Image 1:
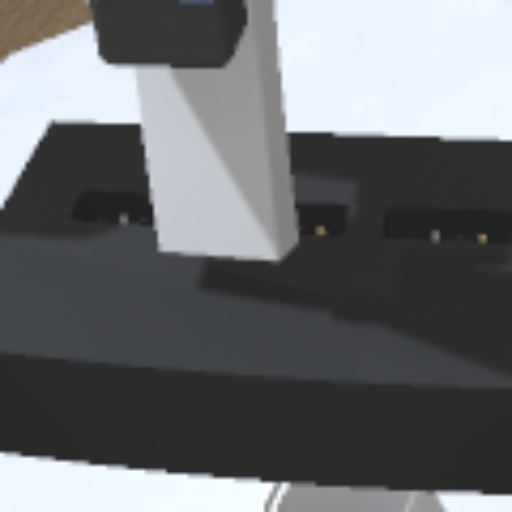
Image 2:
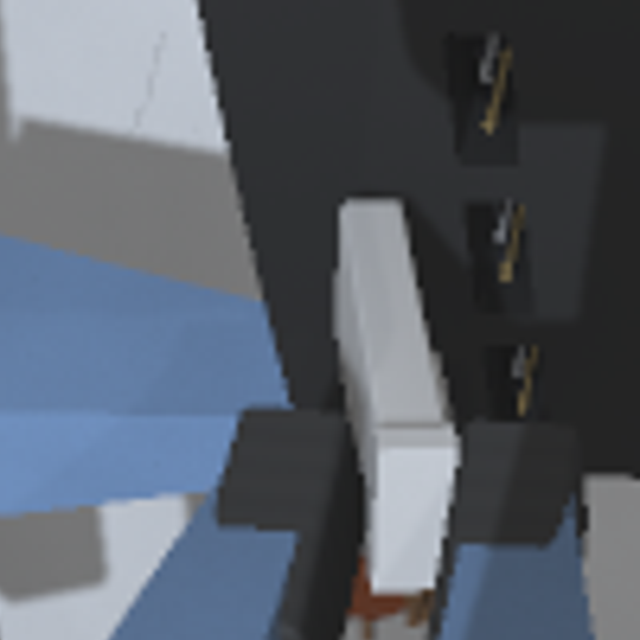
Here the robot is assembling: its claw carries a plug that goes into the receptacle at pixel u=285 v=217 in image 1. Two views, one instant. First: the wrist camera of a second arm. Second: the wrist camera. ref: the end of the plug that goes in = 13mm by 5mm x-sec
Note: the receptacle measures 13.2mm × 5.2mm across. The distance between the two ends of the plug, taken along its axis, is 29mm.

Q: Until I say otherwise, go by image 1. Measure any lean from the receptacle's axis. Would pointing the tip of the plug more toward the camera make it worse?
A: Yes
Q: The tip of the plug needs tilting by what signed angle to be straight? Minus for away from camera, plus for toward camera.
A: -18.2°
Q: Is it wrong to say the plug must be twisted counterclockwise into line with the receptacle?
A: No
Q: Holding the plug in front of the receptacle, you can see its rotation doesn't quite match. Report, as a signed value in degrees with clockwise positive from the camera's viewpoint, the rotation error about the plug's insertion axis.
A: +10.6 degrees
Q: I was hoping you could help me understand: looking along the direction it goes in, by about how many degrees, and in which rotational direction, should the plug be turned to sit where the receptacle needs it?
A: 10.6° counterclockwise
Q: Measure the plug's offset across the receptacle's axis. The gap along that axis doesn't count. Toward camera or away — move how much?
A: 8.9 mm away from the camera.
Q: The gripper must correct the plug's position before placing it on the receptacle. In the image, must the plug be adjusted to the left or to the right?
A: To the right
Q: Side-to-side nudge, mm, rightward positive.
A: 6.0 mm
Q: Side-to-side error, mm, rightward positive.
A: -6.0 mm
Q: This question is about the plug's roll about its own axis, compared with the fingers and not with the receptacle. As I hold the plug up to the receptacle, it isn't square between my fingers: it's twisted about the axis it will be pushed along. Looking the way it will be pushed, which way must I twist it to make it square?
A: Counterclockwise
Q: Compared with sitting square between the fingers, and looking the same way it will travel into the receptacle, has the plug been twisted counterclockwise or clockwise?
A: clockwise
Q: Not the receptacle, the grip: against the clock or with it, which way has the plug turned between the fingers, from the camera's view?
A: with
